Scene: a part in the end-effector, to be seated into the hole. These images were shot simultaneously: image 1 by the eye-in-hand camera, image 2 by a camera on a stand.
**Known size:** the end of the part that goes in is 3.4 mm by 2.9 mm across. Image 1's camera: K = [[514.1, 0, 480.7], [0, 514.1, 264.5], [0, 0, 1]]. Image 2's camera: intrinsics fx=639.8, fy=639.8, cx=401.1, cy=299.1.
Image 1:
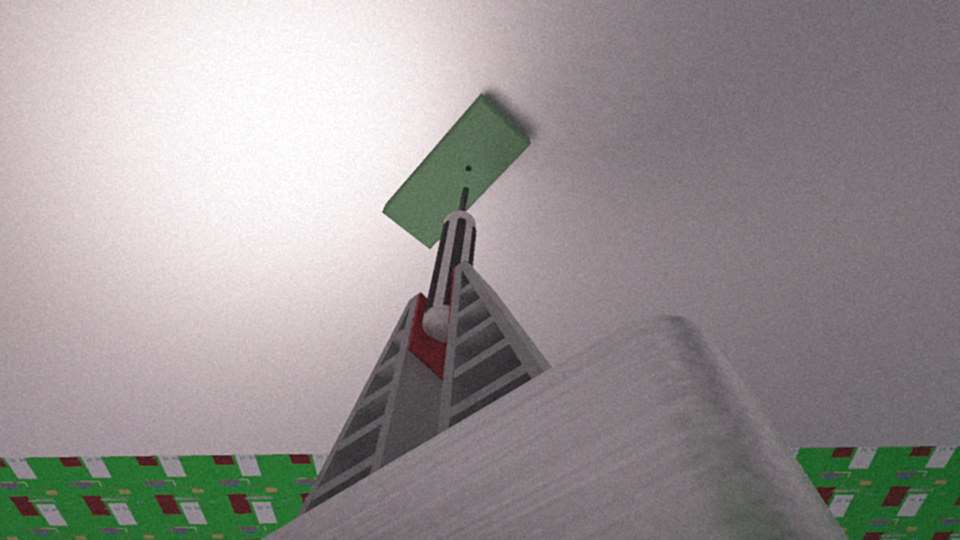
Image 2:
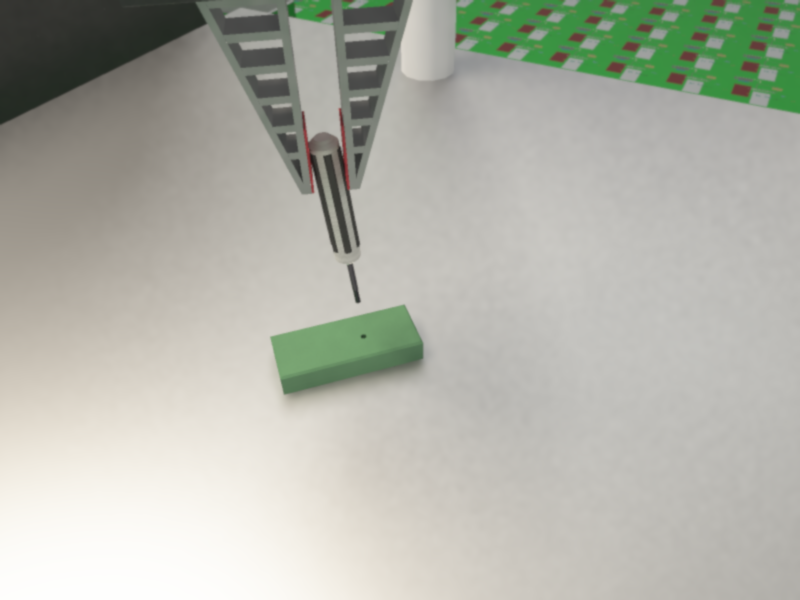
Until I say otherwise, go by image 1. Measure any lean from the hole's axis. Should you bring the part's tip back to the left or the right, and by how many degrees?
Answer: The left, 2°
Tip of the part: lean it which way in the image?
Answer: Left
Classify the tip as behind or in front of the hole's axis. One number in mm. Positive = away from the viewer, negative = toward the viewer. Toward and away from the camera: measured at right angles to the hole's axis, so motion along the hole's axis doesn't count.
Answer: 1.1
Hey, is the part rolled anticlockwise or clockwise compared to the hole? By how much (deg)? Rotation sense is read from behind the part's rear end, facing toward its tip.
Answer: Hard to tell from this view: probably between 39° clockwise and 2° clockwise. I'd look again from closer, or from another side.
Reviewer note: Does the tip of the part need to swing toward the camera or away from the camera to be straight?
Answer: The tip needs to swing 5° away from the camera.
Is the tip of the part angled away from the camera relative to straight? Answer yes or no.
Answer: no
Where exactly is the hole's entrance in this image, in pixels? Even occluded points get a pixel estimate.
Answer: (468, 168)
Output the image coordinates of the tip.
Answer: (465, 189)
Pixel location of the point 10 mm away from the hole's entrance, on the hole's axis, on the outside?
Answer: (468, 175)
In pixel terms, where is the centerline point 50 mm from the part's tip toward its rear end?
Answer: (456, 245)
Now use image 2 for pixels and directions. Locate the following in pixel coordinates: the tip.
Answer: (358, 301)
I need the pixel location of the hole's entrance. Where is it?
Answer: (363, 336)
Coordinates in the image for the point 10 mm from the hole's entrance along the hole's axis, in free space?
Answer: (362, 323)
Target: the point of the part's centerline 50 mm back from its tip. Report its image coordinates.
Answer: (342, 229)
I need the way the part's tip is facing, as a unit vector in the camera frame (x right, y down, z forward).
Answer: [0.10, 0.69, 0.71]
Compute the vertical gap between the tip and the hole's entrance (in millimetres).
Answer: 27.4 mm
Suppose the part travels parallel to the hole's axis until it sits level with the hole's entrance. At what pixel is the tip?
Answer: (361, 337)
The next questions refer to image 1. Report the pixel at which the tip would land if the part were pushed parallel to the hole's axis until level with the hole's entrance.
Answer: (467, 170)
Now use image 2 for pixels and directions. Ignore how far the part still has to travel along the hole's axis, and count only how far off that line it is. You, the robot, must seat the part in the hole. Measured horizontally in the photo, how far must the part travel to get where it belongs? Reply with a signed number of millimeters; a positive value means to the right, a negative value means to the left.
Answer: +1.2 mm
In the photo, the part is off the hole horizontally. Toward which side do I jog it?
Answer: The right side
